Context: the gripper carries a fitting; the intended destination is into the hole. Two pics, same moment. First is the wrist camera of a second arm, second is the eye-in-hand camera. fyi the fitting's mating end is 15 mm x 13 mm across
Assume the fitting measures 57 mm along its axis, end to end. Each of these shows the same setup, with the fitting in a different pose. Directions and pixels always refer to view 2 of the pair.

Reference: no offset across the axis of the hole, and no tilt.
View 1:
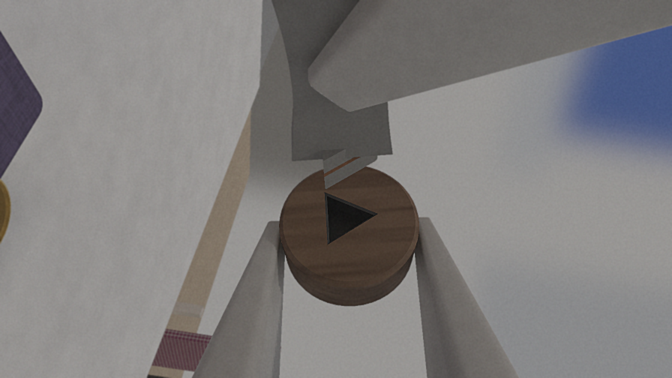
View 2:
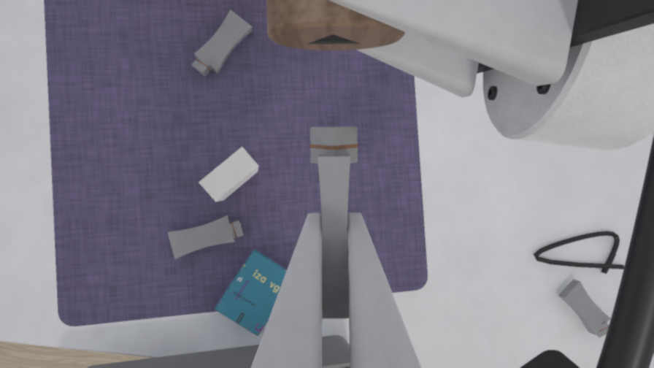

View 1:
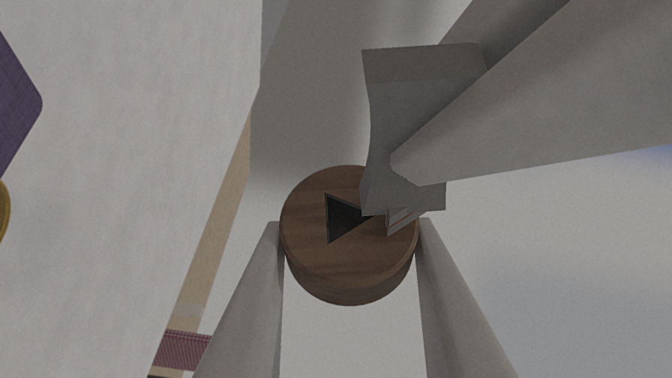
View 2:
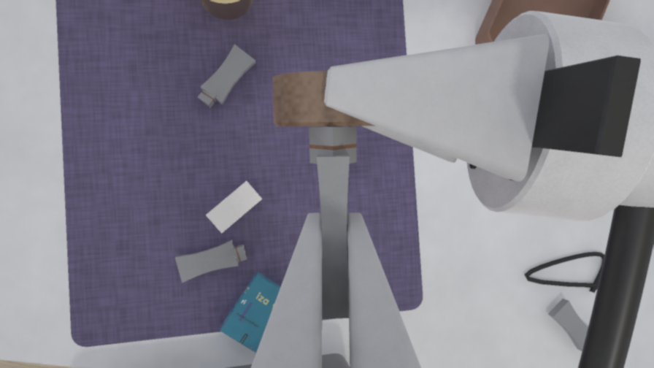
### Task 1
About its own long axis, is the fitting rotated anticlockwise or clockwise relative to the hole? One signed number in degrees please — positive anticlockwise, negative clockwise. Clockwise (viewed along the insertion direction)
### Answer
0.0

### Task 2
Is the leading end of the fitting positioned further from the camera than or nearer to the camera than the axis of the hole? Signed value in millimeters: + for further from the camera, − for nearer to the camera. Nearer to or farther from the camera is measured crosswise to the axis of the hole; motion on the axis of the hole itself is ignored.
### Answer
-16.0
